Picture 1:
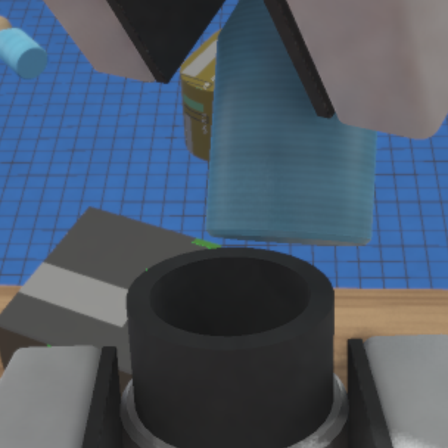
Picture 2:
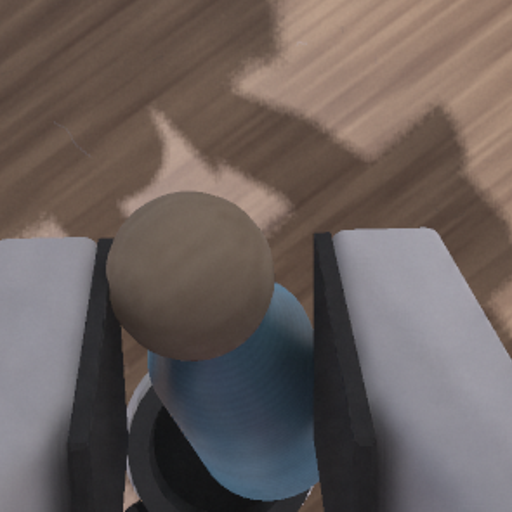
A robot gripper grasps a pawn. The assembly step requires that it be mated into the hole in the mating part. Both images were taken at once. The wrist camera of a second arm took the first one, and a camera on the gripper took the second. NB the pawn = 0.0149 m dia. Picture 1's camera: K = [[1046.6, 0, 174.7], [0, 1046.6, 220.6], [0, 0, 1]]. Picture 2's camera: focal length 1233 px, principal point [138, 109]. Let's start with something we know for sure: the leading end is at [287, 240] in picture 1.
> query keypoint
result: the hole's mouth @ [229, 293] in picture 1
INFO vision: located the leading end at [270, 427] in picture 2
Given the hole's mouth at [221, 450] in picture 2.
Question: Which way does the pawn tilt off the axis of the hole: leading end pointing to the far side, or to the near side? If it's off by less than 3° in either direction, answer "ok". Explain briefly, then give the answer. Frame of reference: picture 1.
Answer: If it were straight, the pawn would be seen about 64° from end-on
It's seen about 92° from end-on
Its tail end leans 92 - 64 = 28° to the far side, so its leading end points to the near side
So: near side
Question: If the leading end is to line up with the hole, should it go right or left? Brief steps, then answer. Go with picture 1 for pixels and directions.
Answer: Leading end at [287, 240], hole at [229, 293]
Gap along the axis ≈ 5.9 mm
Pushed straight in, it lands at [288, 297]
Its miss has a component of 58.5 px right
Scale that way ≈ 10.78 px/mm
Offset = 58.5 / 10.78 = 5.4 mm
So: left
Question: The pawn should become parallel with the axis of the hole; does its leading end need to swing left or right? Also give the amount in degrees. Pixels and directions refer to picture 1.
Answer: right, 5°
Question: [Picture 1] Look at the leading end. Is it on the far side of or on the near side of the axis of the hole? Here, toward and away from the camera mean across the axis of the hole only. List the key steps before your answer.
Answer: Leading end at [287, 240], hole at [229, 293]
Gap along the axis ≈ 5.9 mm
Pushed straight in, it lands at [288, 297]
Its miss has a component of 4.9 px to the near side
Scale that way ≈ 5.3 px/mm
Offset = 4.9 / 5.3 = 0.9 mm
So: near side
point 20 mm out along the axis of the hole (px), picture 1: [221, 89]
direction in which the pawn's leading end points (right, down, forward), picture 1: [-0.06, 1.00, -0.05]
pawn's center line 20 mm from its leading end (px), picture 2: [223, 339]
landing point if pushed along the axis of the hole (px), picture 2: [268, 424]
